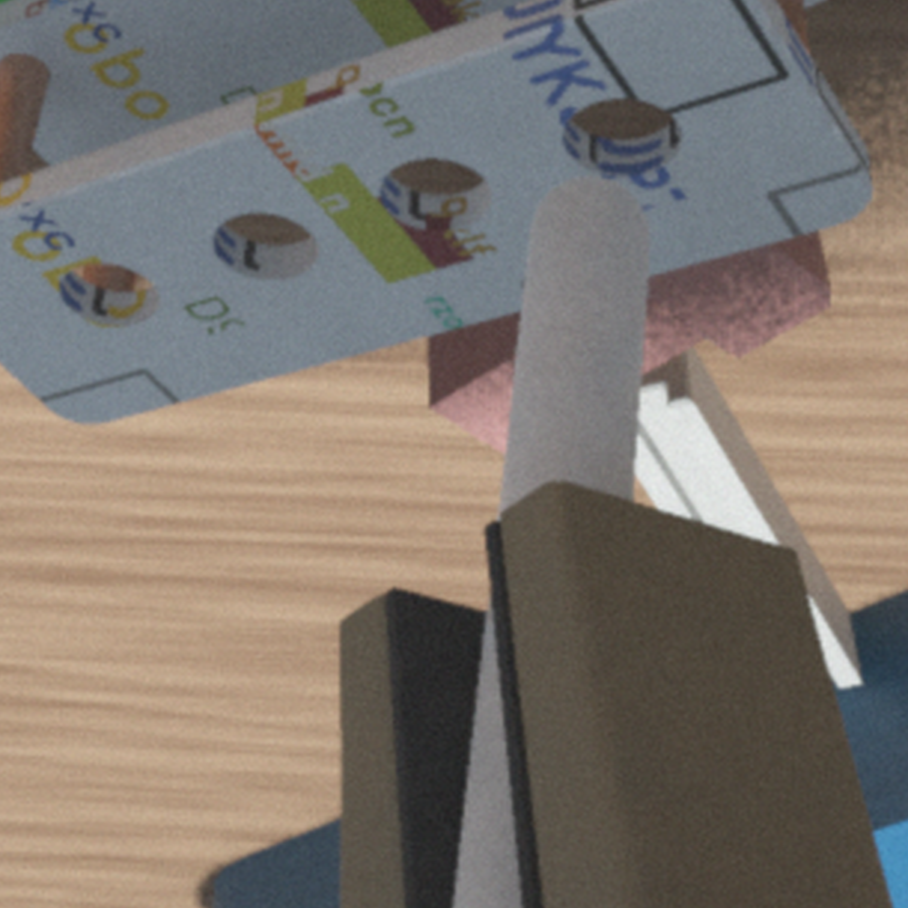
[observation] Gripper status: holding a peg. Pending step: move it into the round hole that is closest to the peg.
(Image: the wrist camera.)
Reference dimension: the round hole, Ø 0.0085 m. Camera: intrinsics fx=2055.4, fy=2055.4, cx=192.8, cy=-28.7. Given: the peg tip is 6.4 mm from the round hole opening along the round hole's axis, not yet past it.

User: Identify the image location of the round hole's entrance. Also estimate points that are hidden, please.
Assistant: [622, 138]
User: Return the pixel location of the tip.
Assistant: [594, 190]
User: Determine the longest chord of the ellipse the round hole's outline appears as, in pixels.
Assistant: 119 px
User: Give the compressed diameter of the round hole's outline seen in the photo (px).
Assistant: 78 px
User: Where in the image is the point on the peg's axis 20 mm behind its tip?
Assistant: [572, 437]
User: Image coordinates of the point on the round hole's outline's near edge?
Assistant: [621, 98]
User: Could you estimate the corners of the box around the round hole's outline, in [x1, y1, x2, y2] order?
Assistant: [562, 98, 681, 176]
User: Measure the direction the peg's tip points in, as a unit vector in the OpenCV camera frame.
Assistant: [0.20, -0.71, 0.67]
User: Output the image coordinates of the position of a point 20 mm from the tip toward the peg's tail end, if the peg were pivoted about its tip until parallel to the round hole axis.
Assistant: [596, 432]
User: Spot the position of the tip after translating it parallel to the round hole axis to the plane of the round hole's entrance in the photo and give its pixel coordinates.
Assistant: [593, 122]
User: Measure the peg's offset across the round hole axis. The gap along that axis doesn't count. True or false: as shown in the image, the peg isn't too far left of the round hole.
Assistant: False
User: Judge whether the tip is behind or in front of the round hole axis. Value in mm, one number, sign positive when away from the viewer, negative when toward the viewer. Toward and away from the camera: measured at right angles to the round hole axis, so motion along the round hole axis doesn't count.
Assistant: -1.7
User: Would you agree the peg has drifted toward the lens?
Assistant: Yes
